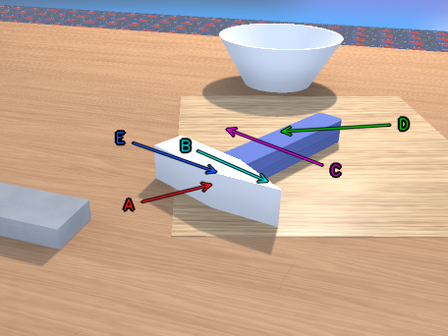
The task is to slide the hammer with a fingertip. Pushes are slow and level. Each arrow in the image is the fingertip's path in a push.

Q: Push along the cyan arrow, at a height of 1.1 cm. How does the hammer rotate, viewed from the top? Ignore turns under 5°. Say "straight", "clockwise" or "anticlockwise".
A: clockwise
